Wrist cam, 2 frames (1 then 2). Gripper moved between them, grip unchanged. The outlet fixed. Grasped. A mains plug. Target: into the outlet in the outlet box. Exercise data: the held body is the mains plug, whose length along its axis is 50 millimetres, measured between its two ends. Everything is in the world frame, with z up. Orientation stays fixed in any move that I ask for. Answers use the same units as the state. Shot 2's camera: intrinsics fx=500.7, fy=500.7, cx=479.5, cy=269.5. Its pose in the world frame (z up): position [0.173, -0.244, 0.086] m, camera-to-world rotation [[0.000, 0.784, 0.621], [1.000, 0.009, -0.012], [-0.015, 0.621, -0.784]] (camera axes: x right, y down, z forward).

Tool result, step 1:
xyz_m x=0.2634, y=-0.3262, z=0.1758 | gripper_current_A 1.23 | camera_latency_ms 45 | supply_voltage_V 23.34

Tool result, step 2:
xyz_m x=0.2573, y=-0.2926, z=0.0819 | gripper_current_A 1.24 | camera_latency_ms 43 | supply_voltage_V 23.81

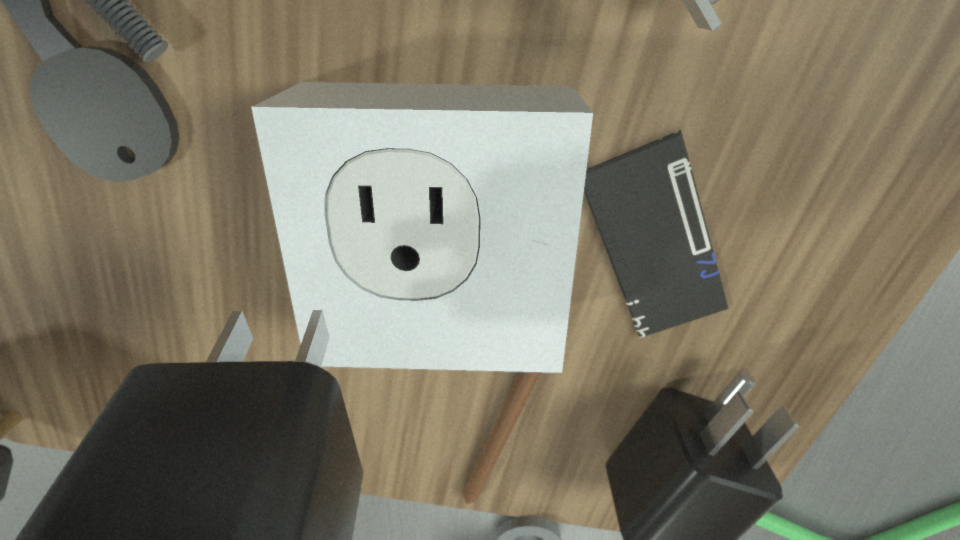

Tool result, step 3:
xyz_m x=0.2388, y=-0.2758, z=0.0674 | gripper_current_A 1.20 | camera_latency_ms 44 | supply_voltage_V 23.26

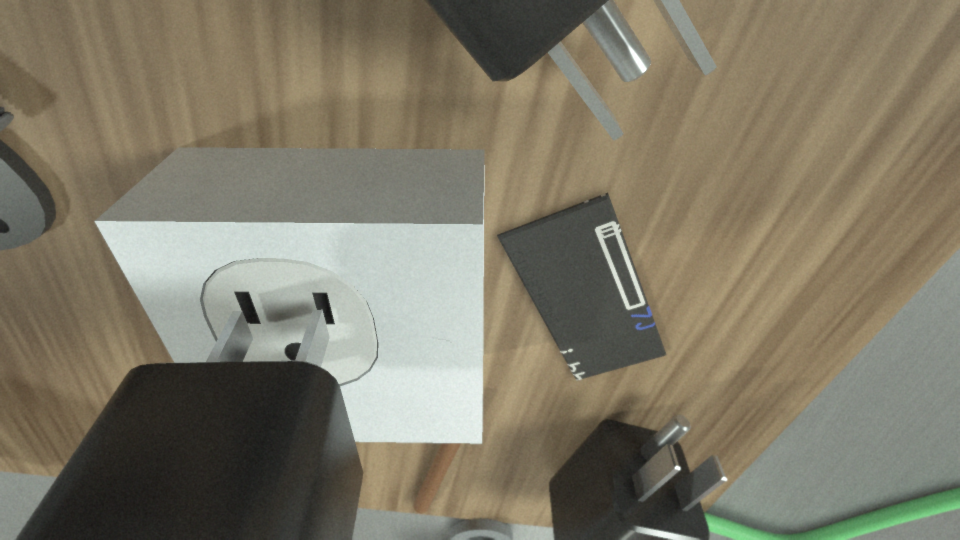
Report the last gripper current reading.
1.20 A
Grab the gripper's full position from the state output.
x=0.2388, y=-0.2758, z=0.0674
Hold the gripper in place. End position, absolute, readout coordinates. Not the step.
x=0.2388, y=-0.2758, z=0.0674
